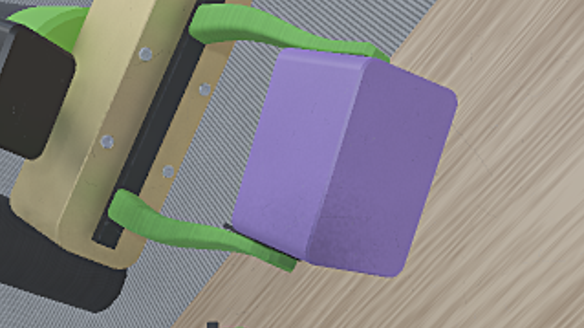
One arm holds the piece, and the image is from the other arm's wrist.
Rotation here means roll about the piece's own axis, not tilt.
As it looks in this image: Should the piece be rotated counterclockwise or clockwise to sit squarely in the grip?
clockwise
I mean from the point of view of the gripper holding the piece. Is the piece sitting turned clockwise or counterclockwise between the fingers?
clockwise
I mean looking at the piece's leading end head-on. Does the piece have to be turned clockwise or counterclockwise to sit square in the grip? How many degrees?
clockwise, 11.1°
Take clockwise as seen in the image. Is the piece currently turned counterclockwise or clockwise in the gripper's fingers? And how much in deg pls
counterclockwise, 11.1°
